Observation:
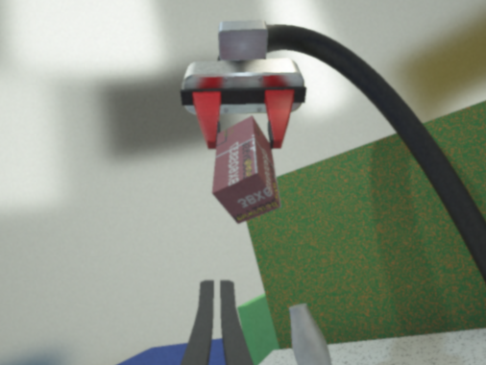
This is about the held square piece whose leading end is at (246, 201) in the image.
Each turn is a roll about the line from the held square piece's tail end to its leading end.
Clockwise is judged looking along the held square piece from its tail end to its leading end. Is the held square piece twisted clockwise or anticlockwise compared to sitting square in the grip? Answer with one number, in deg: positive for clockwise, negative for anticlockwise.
30.2
